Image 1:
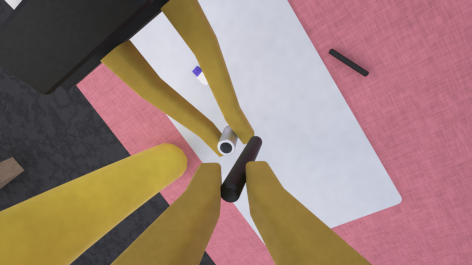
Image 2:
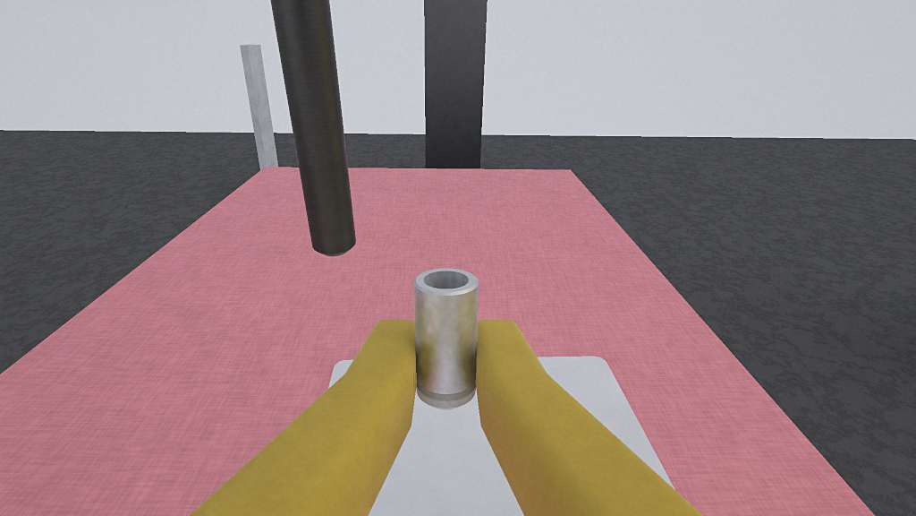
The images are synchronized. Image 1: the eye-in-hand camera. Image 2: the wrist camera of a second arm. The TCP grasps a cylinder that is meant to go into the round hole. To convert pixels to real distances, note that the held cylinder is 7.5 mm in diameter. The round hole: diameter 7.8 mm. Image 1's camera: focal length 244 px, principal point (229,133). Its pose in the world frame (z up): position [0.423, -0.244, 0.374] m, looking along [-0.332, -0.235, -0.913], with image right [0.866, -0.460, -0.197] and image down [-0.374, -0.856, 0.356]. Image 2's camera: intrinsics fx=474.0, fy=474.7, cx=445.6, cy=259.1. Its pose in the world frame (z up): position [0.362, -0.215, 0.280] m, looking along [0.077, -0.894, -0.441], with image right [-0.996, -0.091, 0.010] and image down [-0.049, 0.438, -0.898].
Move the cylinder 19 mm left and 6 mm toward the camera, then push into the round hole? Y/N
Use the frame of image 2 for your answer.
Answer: No. That move goes the wrong way. Tilt the cylinder's back end 11° away from the camera, pivoting on its tip. Shift the cylinder 19 mm right and 6 mm toward the camera. Then slide it straight in.
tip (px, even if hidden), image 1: (256,141)
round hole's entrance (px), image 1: (226,147)
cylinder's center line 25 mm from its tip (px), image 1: (248,156)
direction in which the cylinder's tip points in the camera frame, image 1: [0.25, -0.26, 0.93]
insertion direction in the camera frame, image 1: [0.14, -0.42, 0.90]
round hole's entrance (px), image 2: (446,279)
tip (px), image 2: (335,248)
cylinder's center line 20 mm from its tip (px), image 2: (319,136)
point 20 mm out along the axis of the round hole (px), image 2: (446,162)
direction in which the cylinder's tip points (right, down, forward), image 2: [-0.01, 0.84, 0.54]
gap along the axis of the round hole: 4 mm
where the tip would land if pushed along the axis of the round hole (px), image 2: (337,271)
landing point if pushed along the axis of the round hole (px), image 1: (256,138)

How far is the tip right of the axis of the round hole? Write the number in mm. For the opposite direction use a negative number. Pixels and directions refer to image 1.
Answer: 17

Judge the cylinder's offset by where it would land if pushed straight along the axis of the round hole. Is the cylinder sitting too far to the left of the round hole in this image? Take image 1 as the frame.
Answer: No

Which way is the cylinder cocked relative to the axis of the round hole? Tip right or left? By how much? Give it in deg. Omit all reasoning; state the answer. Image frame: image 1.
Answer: right, 8°
